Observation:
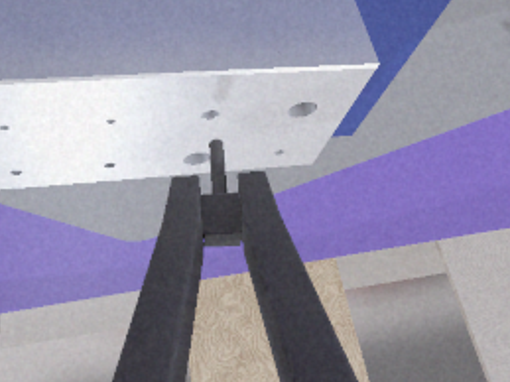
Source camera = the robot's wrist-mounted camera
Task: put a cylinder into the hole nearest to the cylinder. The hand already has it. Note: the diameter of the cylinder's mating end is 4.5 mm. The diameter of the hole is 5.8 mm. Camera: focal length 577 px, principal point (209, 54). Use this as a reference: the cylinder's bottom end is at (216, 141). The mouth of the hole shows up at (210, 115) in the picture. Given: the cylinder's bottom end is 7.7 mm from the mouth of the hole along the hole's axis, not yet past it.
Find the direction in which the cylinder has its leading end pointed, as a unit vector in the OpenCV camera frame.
[-0.05, -0.79, 0.60]
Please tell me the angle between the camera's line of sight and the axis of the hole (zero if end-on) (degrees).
61°
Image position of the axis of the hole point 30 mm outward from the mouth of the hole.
(226, 208)
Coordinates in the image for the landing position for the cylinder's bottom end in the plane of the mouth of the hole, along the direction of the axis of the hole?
(212, 119)
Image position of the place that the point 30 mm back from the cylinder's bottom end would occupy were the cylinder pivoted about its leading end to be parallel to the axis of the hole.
(233, 237)
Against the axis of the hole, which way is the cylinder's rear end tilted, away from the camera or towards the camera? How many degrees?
Towards, 3°
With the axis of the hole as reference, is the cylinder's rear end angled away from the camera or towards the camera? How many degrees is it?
Towards, 3°
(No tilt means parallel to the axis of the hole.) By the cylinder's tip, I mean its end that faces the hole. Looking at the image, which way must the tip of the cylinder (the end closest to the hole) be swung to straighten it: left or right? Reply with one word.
left
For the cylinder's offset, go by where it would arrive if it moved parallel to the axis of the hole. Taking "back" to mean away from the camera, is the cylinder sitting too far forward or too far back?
too far back
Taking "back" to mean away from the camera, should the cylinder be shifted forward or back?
forward
